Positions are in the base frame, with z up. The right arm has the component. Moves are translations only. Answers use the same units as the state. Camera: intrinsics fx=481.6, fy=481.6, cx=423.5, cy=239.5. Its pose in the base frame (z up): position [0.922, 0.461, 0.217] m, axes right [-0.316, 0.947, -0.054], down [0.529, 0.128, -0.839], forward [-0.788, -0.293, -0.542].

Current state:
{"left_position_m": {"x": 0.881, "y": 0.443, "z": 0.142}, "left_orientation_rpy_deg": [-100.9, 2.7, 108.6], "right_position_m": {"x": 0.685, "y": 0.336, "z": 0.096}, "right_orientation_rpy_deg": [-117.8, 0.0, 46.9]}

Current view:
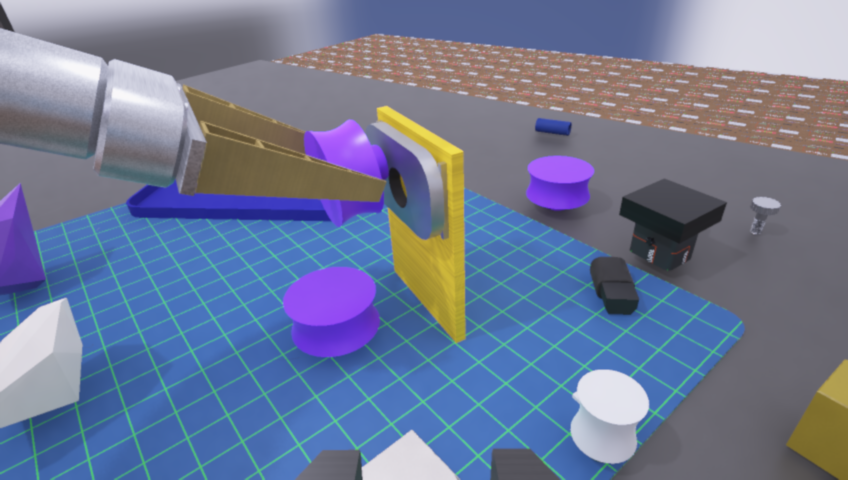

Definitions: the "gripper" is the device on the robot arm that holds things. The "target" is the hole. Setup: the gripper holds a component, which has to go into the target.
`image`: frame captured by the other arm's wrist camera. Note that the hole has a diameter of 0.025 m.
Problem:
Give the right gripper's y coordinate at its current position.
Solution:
0.336
